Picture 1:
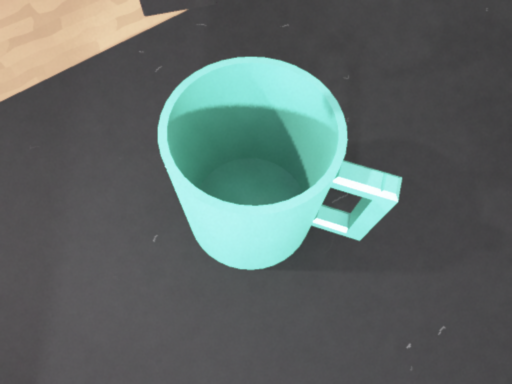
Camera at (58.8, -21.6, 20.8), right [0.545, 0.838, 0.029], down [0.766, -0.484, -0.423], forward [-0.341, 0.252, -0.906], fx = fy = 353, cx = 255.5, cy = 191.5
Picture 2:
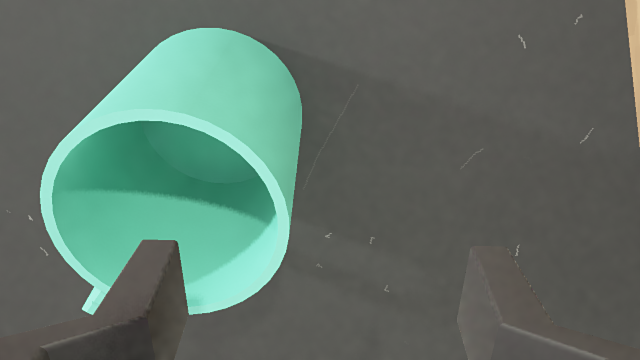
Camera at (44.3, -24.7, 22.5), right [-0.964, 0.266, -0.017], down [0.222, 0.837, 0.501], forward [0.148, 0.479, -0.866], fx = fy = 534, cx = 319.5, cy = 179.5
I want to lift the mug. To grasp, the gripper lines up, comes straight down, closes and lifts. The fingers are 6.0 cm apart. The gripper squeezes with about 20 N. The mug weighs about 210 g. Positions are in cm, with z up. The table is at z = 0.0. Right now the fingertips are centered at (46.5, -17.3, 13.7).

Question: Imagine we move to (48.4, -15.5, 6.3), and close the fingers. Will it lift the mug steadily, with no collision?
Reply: Yes.

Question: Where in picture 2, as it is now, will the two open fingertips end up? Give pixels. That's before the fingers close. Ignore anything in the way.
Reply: (201, 191) and (369, 194)

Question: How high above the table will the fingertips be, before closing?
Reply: 6.3 cm

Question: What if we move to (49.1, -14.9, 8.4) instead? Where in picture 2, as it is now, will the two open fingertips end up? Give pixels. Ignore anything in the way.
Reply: (177, 243) and (359, 246)
